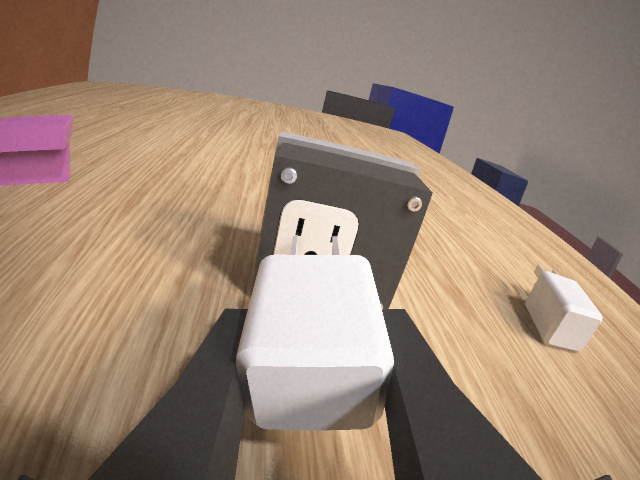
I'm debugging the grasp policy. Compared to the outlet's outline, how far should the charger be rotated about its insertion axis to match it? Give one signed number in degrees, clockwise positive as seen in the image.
13°
